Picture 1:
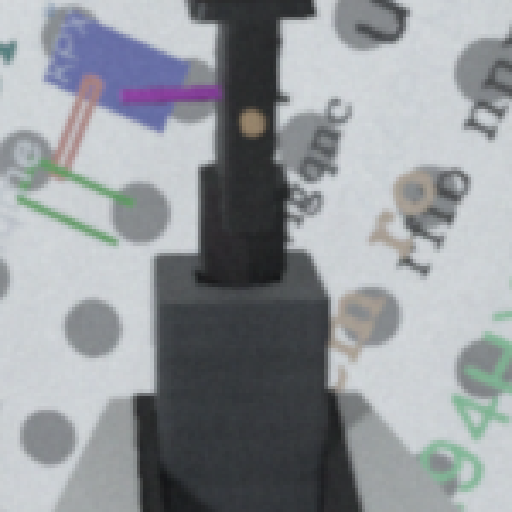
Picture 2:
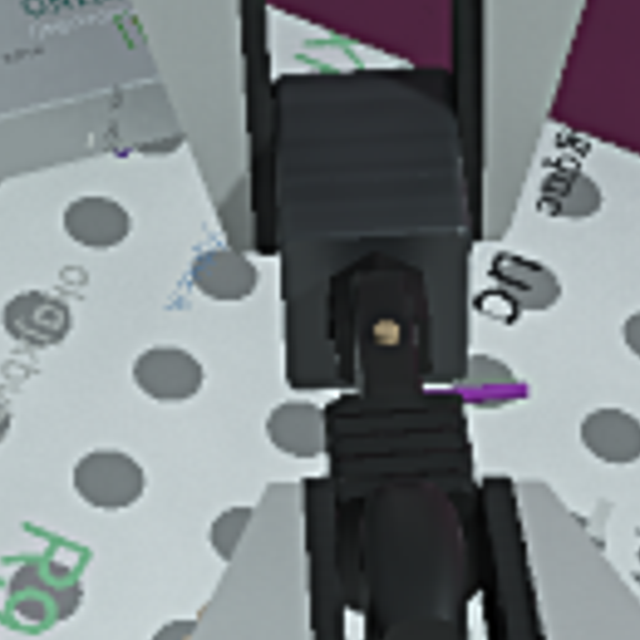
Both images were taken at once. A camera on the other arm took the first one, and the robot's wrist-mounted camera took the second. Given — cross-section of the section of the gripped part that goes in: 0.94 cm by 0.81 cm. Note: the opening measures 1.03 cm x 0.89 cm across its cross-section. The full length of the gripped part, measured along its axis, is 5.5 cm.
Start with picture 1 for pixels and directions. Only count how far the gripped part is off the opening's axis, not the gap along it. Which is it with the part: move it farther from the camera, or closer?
Move it farther from the camera, 4.0 mm.
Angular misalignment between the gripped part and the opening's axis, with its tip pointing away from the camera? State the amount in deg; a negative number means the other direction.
11.0
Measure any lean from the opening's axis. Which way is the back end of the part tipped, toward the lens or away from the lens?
Toward the lens
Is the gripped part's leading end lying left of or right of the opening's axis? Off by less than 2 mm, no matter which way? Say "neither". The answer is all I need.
neither
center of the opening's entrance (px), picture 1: (237,275)
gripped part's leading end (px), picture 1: (241,266)
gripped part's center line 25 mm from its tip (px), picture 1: (248,8)
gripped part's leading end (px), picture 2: (377,295)
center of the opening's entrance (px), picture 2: (376,314)
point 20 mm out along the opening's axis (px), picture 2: (390,470)
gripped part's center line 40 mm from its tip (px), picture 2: (408,561)
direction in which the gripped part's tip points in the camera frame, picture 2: [-0.03, -0.65, 0.76]
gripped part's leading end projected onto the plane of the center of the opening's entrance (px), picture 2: (375,279)
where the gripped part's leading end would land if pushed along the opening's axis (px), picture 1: (241,287)
